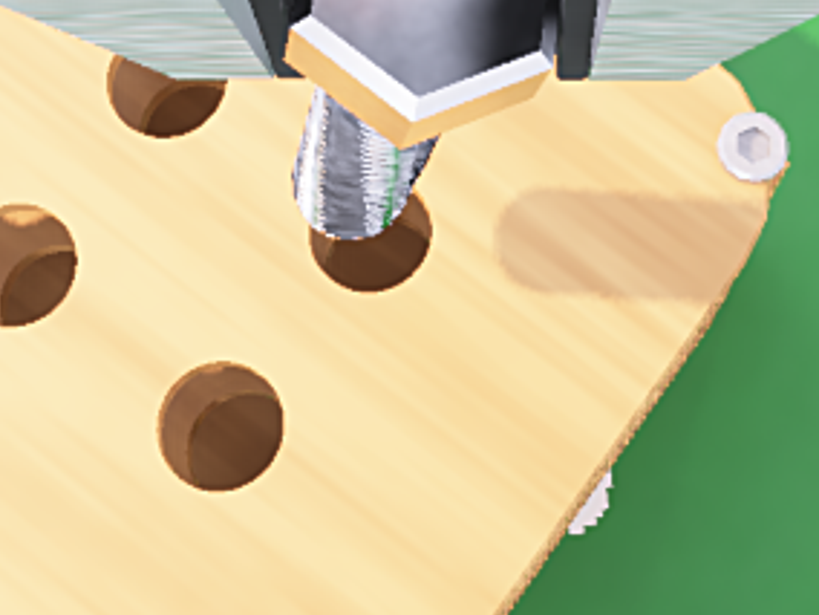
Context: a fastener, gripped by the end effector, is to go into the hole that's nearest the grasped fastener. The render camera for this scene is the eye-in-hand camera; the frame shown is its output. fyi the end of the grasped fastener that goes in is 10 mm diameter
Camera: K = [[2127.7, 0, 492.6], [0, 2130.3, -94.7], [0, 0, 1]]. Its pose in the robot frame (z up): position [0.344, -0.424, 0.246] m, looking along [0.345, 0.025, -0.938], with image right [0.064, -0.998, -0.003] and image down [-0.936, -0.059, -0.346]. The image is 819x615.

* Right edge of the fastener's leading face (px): (405, 186)
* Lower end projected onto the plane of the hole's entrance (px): (361, 226)
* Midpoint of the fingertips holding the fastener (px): (432, 26)
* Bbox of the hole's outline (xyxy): [308, 169, 432, 293]
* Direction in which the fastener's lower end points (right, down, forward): [-0.15, 0.33, 0.93]
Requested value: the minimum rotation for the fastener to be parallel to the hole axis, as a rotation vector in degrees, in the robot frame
[-9, 0, 0]
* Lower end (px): (349, 184)
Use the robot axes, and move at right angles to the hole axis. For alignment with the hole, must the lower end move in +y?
No
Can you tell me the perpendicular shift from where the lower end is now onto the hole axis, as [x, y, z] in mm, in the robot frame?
[-0.3, -0.8, 0.0]
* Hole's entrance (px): (370, 230)
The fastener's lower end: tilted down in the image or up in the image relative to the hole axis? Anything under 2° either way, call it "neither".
neither
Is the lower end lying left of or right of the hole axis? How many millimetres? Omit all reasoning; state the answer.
Left, 0.8 mm
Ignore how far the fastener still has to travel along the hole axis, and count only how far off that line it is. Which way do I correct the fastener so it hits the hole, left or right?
right
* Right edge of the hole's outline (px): (432, 230)
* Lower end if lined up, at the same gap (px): (358, 189)
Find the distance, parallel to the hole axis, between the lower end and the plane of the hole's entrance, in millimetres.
Hard to tell from nearly end-on: about 4 to 25 mm. A look from the side would help.
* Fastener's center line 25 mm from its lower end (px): (377, 112)
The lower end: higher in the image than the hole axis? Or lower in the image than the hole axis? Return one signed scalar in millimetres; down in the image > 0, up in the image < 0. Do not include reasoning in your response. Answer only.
-0.4
